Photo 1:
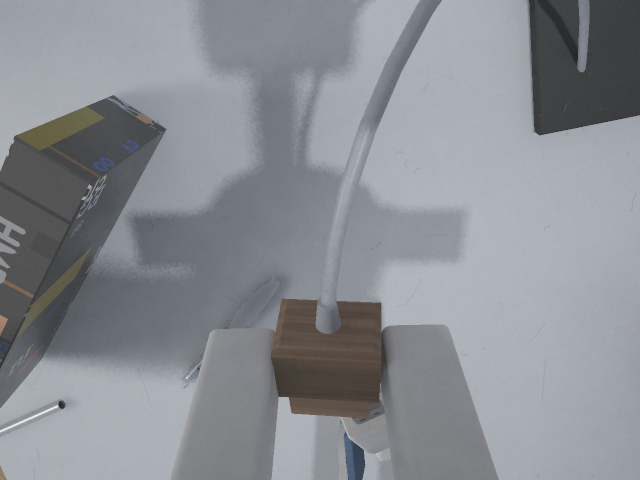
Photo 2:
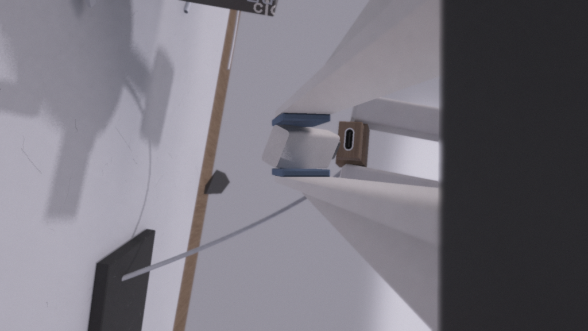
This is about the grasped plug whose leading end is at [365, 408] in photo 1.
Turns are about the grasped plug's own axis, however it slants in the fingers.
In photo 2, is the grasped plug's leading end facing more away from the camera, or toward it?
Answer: Away

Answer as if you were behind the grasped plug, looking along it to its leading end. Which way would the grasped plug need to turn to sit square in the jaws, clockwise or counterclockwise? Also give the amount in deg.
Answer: Counterclockwise, 25°

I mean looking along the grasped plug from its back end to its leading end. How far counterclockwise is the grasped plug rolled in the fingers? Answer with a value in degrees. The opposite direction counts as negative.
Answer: -25
